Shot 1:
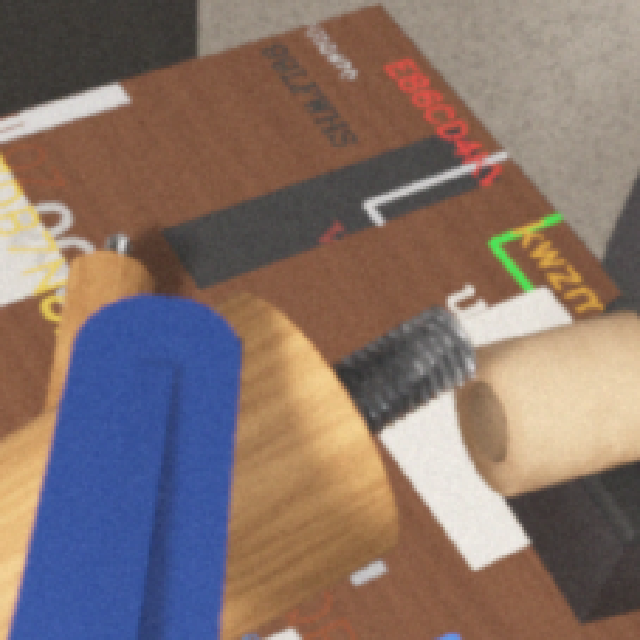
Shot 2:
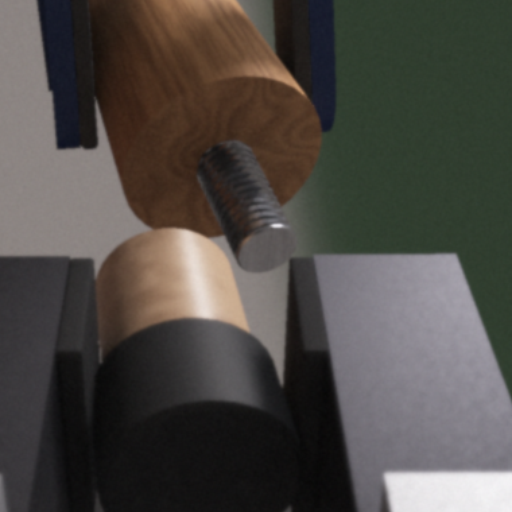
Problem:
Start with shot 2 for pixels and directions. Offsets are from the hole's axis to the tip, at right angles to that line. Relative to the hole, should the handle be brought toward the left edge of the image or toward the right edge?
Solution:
It should be brought toward the left edge.

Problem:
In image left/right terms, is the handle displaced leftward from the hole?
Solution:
No

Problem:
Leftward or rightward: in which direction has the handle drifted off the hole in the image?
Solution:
Rightward

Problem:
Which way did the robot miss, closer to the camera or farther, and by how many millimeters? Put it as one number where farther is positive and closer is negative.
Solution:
+3 mm

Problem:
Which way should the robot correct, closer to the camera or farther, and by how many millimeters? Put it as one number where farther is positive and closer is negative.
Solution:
-3 mm

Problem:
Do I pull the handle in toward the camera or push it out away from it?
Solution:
Pull it in toward the camera, 3 mm.

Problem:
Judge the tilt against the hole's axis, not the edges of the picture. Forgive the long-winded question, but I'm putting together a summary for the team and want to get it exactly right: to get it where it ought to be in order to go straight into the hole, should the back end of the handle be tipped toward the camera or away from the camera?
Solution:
Away

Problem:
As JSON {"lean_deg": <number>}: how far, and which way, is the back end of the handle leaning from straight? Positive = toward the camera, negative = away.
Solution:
{"lean_deg": 14}

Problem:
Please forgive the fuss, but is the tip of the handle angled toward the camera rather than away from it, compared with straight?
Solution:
No

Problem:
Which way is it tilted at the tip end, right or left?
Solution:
right

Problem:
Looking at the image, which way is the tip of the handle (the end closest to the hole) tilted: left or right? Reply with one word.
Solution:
right

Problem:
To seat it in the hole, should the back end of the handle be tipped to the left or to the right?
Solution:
right
